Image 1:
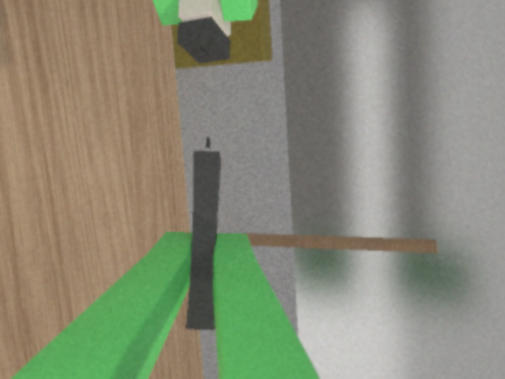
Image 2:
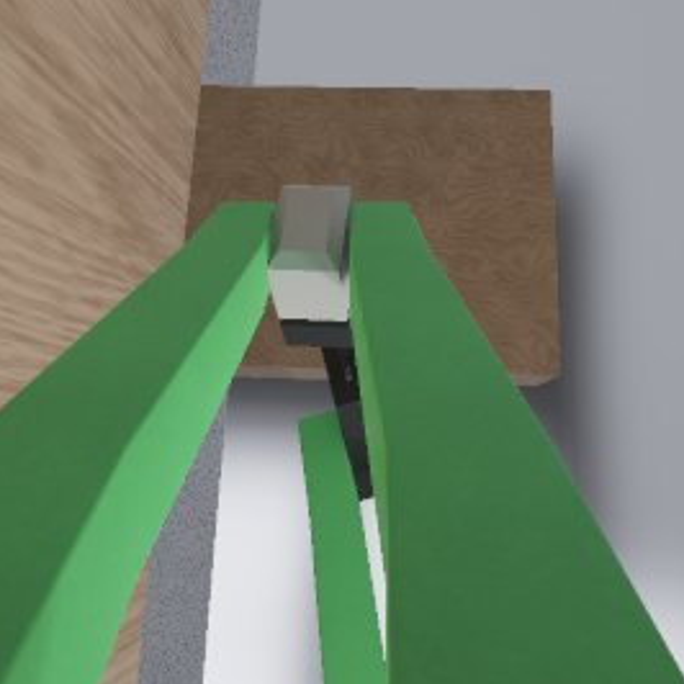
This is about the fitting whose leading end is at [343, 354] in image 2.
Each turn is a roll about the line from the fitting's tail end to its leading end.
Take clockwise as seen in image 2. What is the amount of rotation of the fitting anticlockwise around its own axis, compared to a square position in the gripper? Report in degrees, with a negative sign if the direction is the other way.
0
